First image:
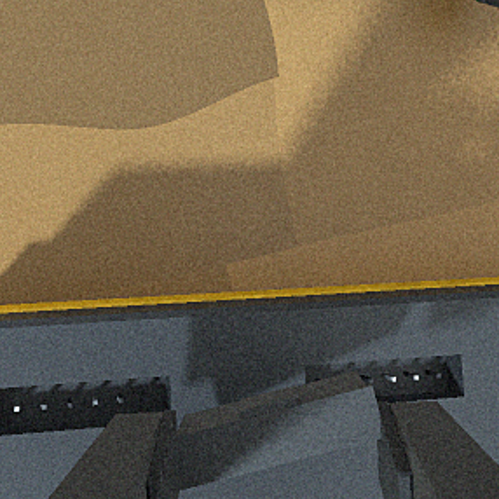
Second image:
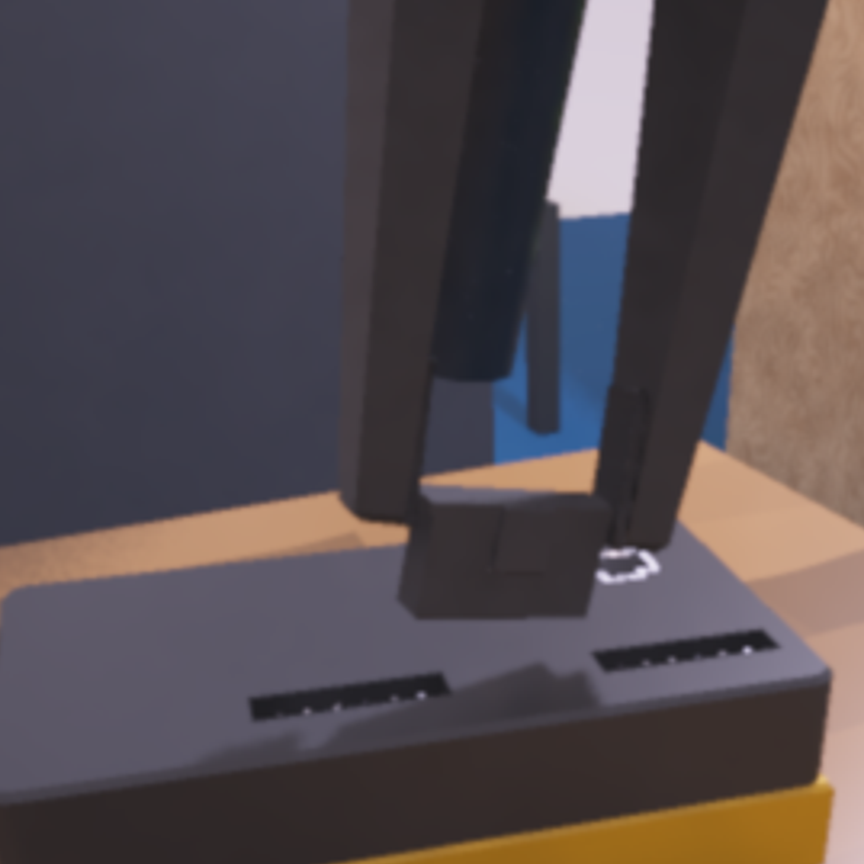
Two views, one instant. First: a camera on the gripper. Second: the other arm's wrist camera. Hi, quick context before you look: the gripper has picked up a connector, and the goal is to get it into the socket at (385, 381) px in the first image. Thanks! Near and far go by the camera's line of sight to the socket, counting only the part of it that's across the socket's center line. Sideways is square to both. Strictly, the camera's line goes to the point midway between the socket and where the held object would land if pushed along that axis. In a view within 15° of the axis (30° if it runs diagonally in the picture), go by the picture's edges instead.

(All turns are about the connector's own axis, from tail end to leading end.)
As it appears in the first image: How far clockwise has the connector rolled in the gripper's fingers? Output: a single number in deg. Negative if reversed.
-11.7
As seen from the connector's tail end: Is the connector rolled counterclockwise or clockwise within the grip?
Counterclockwise
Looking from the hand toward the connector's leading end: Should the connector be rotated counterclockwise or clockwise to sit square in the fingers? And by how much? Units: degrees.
Clockwise, 11.7°
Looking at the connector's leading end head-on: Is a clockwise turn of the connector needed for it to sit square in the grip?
No
